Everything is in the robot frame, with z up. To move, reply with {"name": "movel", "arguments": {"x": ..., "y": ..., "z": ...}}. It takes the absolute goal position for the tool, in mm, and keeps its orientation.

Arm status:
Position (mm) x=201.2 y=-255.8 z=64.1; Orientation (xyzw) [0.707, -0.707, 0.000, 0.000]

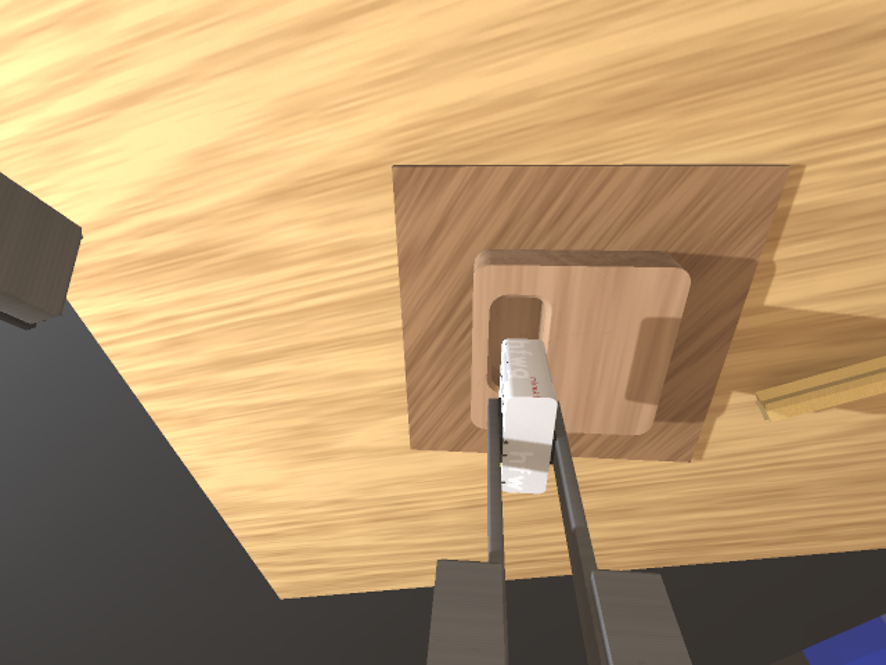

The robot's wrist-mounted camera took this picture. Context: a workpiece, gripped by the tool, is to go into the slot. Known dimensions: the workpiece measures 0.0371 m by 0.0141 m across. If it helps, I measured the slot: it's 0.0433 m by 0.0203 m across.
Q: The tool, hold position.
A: {"name": "movel", "arguments": {"x": 201.2, "y": -255.8, "z": 64.1}}
